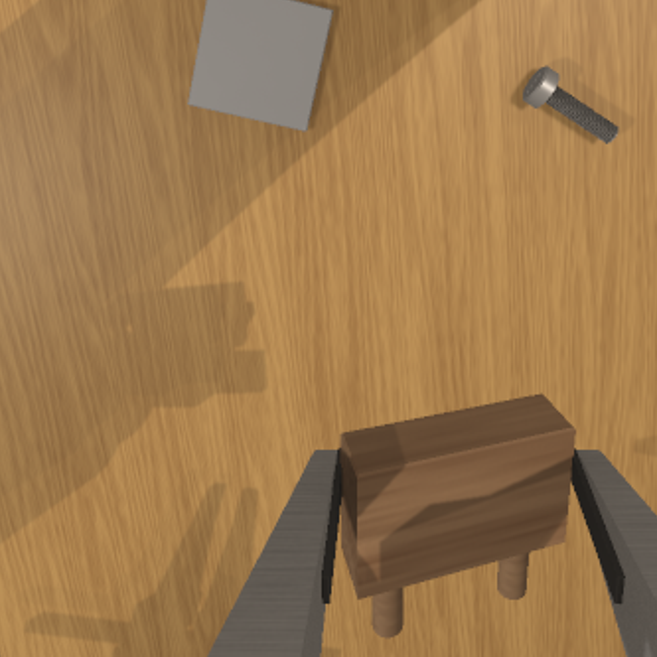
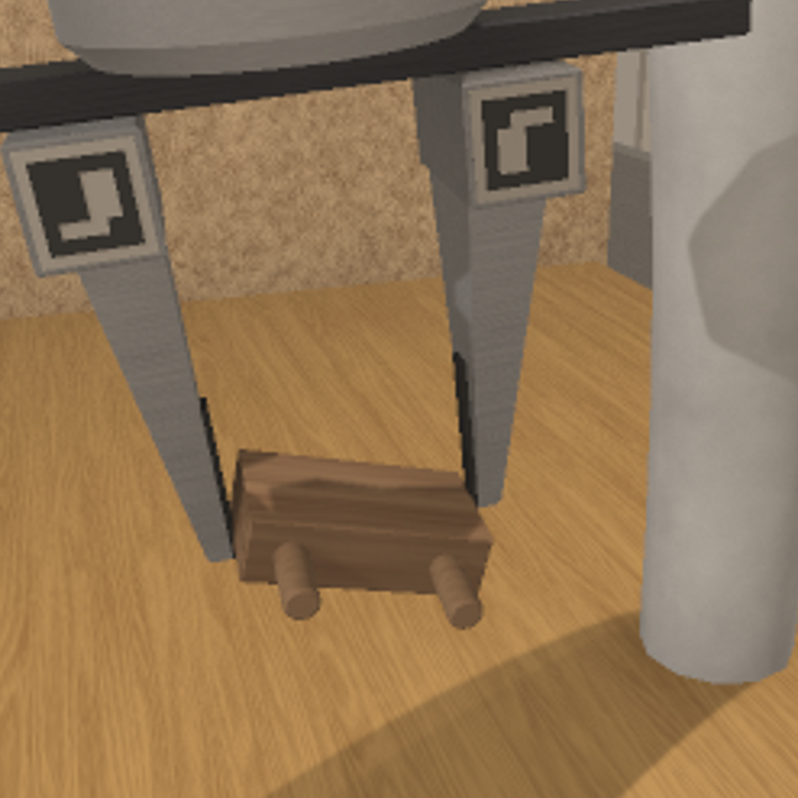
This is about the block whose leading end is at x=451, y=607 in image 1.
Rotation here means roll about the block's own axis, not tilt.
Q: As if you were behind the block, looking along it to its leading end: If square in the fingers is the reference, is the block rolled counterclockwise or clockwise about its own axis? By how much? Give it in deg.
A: counterclockwise, 18.4°
